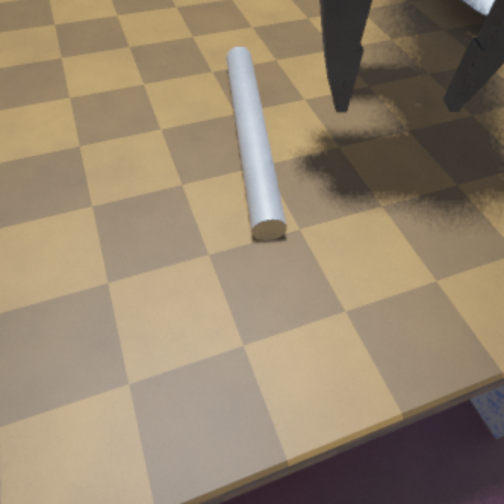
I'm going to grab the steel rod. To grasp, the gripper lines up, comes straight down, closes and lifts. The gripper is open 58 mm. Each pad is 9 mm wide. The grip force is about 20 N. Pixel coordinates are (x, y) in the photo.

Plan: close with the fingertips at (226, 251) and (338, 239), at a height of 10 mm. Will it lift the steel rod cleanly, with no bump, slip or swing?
No
